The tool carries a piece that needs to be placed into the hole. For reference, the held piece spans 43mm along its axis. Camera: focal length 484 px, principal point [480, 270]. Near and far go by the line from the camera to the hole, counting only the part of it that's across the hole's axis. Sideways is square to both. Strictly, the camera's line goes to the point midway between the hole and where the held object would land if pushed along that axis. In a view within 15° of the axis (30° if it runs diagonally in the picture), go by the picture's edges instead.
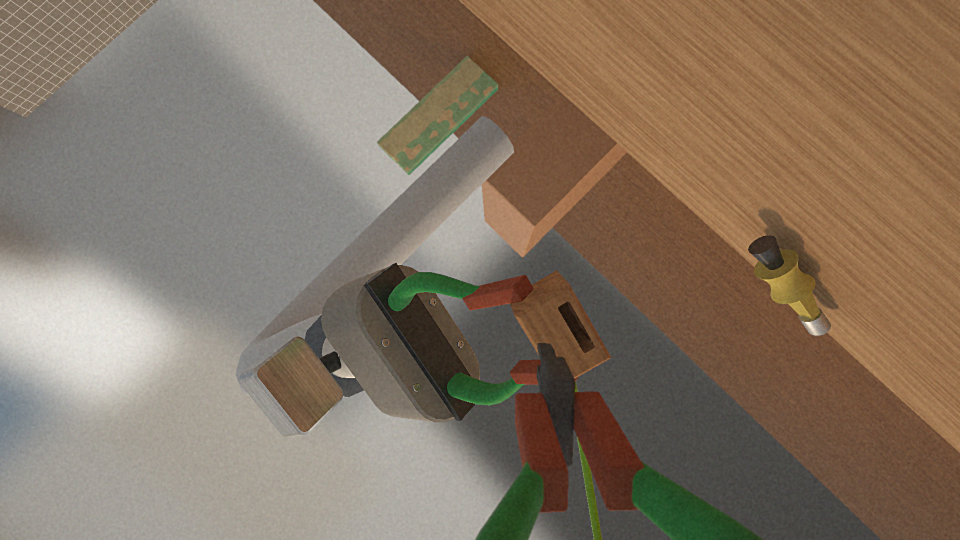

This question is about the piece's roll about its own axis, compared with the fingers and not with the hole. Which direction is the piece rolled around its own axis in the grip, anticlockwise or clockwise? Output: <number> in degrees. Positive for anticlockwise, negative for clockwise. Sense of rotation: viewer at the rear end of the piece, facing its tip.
-1

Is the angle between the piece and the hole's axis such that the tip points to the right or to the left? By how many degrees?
right, 1°

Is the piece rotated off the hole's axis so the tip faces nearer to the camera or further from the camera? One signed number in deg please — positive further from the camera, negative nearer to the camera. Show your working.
If it were straight, the piece would be seen about 27° from end-on
It's seen about 20° from end-on
Its rear end leans 27 - 20 = 7° nearer to the camera, so its tip points further from the camera
Answer: 7

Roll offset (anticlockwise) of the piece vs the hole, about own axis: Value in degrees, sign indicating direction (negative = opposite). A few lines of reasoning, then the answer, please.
Across its tip, its midline runs from [536, 371] to [550, 371]
Matched to the hole, that would run from [537, 374] to [549, 367]
So it's rolled about 31° clockwise
Answer: -31
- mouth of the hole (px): [576, 327]
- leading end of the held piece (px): [543, 371]
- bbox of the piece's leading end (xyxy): [535, 343, 551, 399]
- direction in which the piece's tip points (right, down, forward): [0.02, -0.13, 0.99]
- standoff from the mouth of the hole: 25.8 mm
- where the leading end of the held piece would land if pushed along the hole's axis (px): [532, 344]
